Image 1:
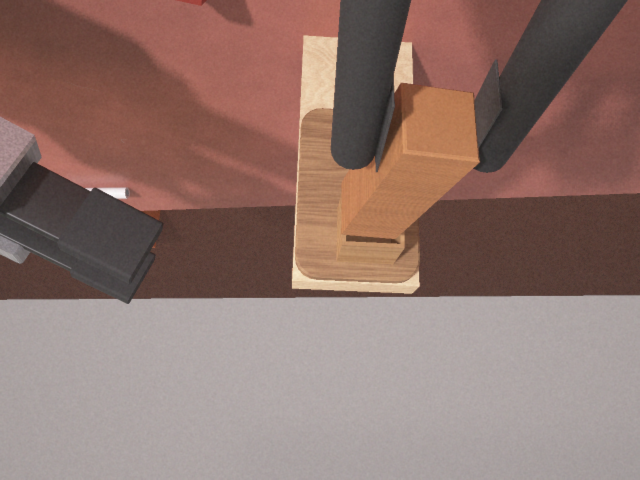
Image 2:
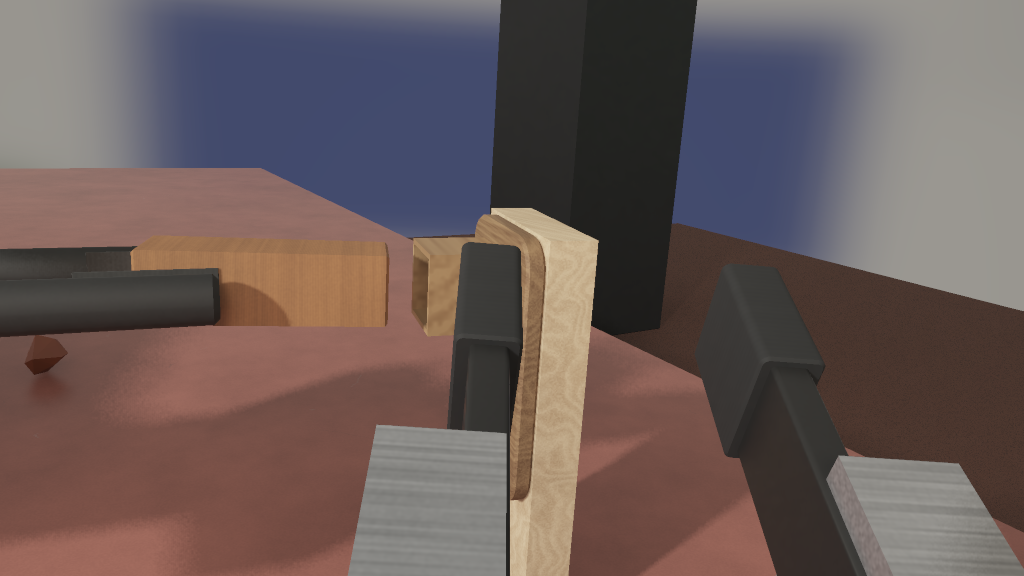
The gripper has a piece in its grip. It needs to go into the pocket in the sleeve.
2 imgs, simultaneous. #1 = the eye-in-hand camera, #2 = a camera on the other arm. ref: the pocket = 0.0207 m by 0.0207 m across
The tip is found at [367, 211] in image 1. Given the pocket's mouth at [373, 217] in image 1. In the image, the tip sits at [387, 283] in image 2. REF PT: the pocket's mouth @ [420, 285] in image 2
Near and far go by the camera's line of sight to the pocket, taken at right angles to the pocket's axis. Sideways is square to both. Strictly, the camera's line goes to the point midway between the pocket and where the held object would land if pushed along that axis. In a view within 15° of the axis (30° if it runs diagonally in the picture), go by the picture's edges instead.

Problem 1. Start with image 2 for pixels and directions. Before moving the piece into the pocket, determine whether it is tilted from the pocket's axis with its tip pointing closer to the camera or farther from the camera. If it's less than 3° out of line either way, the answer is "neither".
closer
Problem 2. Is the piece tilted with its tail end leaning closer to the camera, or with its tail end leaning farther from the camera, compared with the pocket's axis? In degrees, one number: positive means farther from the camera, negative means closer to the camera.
7
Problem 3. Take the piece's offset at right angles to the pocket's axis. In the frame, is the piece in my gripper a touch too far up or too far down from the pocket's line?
up
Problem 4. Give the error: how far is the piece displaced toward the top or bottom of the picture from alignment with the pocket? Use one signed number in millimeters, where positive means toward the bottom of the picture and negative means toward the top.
-0.9 mm
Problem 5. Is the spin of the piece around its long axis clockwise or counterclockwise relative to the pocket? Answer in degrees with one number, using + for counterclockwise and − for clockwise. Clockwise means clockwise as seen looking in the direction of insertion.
1
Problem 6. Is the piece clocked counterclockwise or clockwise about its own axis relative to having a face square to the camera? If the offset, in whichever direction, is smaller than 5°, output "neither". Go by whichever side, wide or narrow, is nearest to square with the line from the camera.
clockwise
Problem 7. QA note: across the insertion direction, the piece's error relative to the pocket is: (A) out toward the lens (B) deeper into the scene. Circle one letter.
A
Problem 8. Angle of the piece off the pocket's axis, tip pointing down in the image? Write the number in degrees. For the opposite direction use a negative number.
2
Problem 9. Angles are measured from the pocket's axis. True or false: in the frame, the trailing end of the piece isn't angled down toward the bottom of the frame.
True
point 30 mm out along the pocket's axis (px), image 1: [387, 184]
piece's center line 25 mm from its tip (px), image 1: [389, 184]
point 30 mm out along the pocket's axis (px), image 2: [316, 288]
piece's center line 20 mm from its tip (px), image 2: [315, 281]
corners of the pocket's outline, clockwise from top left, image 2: [414, 243], [428, 259], [426, 329], [412, 308]
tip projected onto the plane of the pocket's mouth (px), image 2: [423, 282]
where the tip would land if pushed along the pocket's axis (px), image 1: [363, 221]
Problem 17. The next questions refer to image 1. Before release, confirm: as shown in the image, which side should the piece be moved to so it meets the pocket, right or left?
Right
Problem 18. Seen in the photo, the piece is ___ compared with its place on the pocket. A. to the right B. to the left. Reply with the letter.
B
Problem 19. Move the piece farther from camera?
Yes
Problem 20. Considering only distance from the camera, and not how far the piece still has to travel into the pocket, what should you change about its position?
Move it farther from the camera
